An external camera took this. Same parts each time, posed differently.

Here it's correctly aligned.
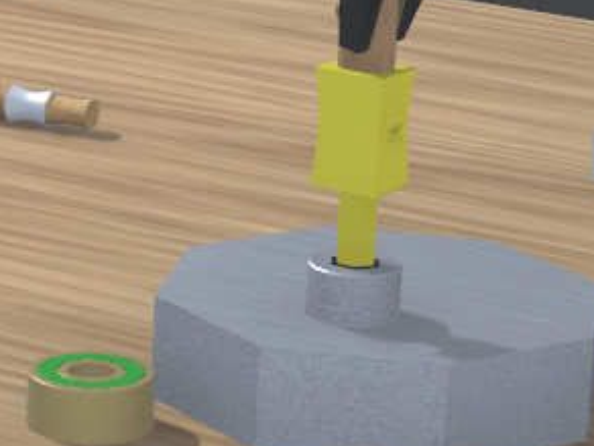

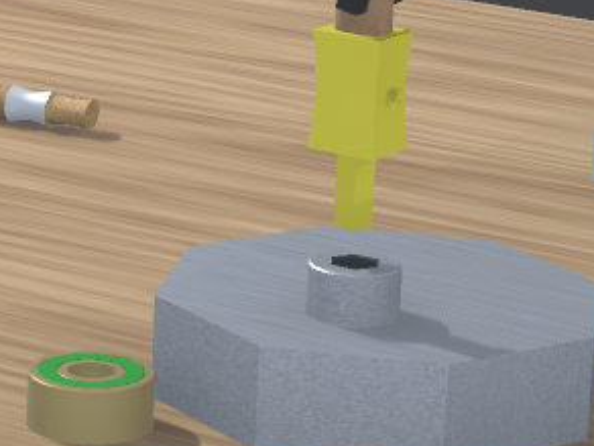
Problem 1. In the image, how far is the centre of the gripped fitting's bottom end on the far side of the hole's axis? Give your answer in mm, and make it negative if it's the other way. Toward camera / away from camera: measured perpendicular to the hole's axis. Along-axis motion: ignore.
+1.2
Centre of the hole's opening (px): (355,261)

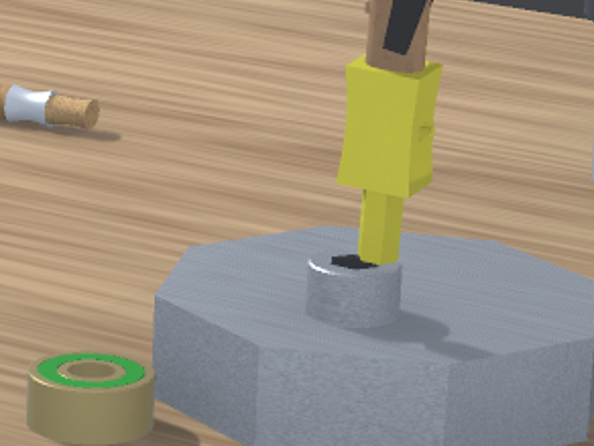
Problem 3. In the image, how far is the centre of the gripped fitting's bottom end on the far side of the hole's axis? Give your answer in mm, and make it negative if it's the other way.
-7.1
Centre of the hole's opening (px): (355,261)

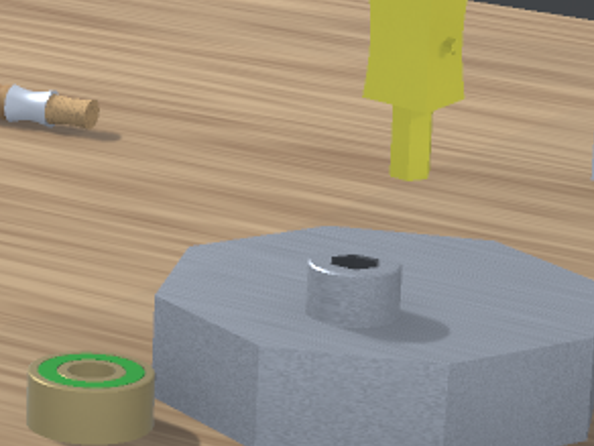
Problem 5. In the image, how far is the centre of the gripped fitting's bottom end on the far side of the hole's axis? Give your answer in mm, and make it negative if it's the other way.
-5.6
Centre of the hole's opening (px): (355,261)

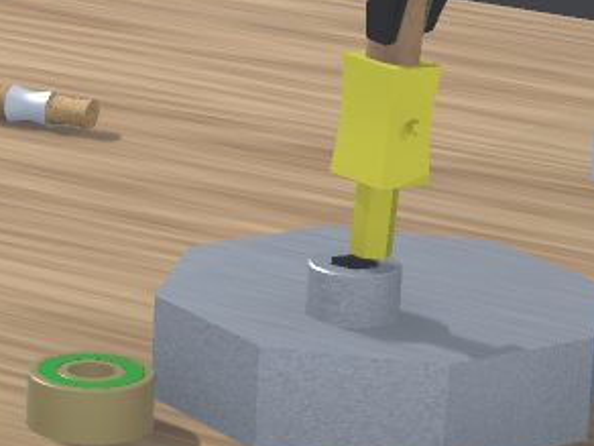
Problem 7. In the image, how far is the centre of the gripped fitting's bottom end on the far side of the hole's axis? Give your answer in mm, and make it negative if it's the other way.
-1.7
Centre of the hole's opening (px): (355,261)

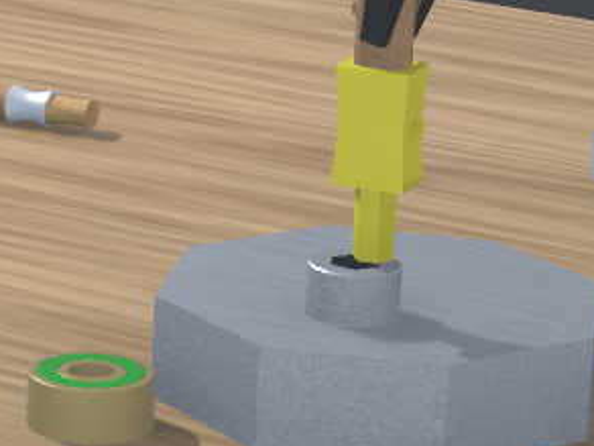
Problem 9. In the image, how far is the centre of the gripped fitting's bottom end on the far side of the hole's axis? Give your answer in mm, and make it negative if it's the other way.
+1.6
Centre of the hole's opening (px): (355,261)
